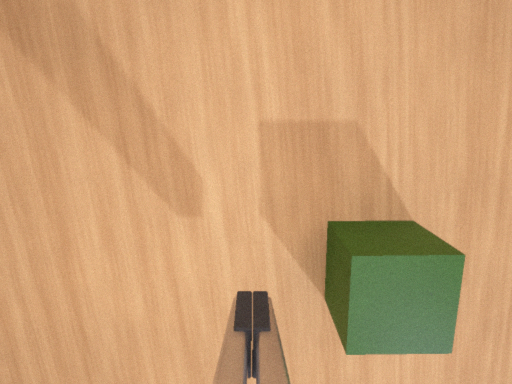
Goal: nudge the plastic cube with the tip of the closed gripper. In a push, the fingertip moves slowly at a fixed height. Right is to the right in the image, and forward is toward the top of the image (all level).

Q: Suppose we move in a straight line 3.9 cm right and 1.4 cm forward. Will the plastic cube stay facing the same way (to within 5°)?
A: No

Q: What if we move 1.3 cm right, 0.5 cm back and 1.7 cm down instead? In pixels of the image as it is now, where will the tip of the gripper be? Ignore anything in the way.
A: [284, 300]

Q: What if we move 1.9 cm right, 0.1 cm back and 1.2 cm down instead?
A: [298, 297]

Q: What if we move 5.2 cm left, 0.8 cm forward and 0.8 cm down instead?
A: [118, 281]

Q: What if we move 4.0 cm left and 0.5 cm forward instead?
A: [143, 301]

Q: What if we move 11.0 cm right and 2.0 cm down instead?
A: [508, 284]
